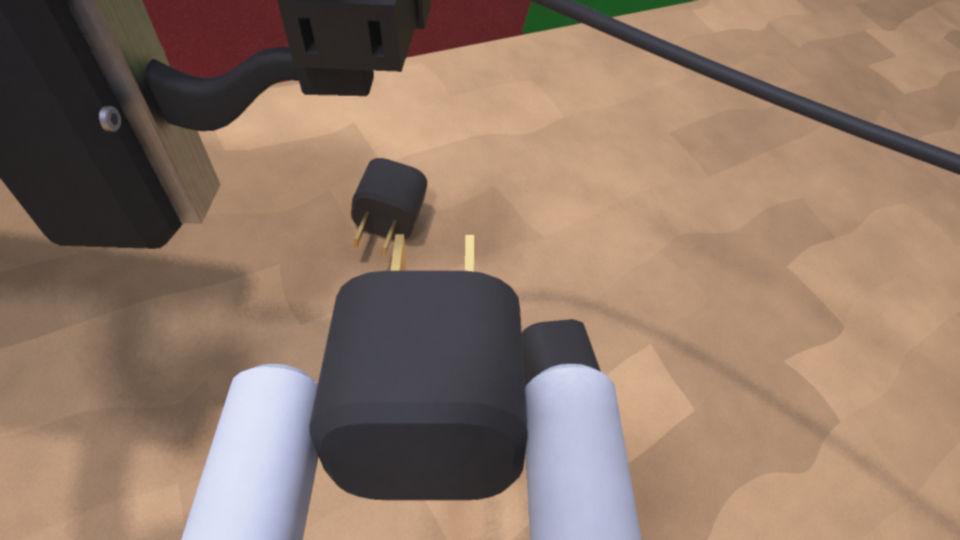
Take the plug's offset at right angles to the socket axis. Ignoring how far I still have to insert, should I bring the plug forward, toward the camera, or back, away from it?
I should bring it forward.
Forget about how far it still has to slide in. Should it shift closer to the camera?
Yes
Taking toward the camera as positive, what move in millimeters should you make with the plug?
18 mm
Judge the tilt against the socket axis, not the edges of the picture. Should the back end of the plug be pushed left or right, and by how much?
Left, 4°
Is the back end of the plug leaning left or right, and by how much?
Right, 4°
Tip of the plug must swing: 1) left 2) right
2
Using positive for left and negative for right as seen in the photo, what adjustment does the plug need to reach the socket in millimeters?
+27 mm
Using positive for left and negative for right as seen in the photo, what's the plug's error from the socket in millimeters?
-27 mm
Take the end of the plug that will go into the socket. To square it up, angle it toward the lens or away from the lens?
Toward the lens
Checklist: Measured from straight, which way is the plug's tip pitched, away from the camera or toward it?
The tip is pitched 4° away from the camera.
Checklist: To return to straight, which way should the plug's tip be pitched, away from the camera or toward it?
The tip should be pitched 4° toward the camera.
